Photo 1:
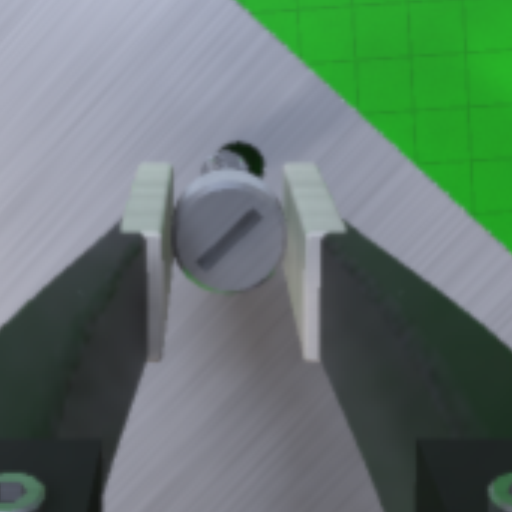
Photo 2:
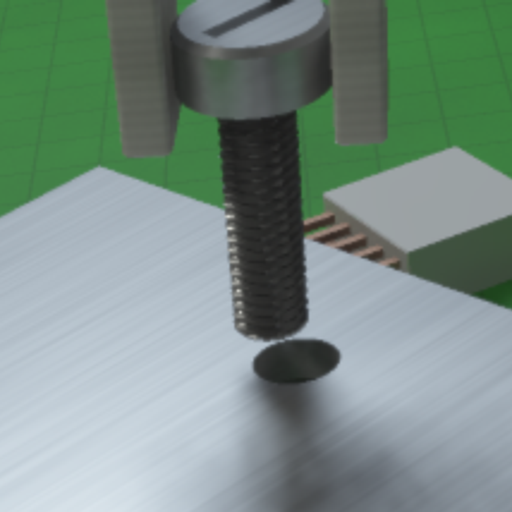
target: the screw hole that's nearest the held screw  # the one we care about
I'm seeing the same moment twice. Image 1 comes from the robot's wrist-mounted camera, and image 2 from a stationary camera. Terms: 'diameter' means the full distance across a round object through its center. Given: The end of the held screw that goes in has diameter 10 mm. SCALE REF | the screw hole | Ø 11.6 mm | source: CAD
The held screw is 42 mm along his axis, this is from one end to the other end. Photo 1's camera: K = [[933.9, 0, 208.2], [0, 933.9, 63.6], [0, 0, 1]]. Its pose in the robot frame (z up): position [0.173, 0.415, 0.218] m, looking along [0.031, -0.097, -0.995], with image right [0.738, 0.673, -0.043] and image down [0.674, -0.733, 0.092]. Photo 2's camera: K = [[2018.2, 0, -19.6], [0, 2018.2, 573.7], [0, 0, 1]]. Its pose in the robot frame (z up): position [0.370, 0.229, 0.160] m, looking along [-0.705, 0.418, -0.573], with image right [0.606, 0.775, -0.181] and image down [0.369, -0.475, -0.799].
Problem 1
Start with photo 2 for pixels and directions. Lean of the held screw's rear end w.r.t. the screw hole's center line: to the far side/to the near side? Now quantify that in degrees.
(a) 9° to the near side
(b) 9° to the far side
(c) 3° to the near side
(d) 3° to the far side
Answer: c

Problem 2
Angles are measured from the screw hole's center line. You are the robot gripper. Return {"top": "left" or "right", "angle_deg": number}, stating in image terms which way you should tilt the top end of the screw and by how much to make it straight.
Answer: {"top": "left", "angle_deg": 2}
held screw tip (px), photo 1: (224, 173)
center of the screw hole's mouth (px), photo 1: (238, 168)
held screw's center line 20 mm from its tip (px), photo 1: (226, 201)
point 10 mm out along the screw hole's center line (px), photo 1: (237, 178)
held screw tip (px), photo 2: (271, 322)
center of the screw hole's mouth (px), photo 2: (296, 360)
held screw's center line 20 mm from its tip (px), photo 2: (261, 184)
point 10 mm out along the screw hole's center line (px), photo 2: (289, 293)
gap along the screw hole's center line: 6.0 mm
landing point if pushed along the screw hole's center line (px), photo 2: (275, 362)
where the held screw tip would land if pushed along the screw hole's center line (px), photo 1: (225, 168)
